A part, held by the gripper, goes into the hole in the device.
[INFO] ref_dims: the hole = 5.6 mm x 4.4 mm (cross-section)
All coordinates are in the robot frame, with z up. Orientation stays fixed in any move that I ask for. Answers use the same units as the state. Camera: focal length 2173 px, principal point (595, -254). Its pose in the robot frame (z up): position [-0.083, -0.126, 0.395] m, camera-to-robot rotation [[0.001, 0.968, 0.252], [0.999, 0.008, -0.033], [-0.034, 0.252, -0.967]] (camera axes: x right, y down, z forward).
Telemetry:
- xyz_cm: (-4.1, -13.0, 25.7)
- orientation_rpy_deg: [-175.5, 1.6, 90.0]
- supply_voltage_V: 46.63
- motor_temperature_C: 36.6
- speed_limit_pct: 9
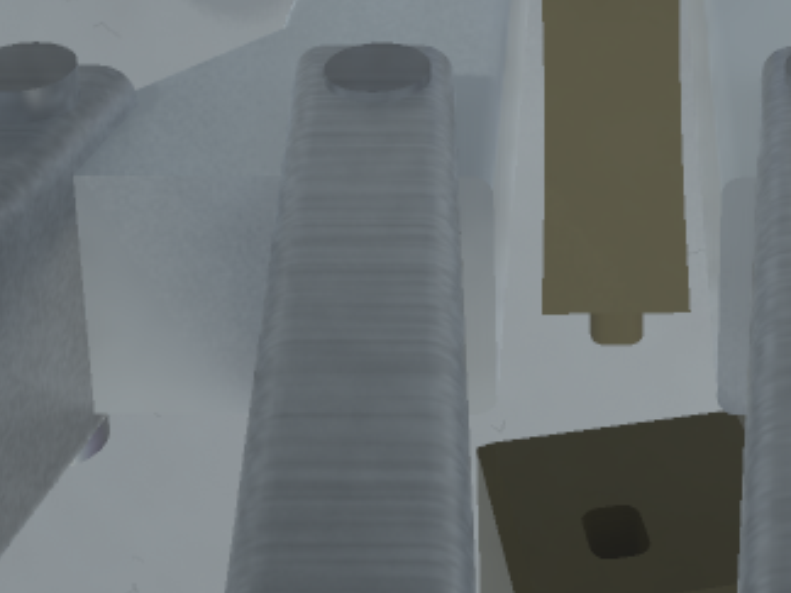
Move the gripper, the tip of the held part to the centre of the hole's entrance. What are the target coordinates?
(-2.4, -13.0, 25.6)
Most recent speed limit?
9%
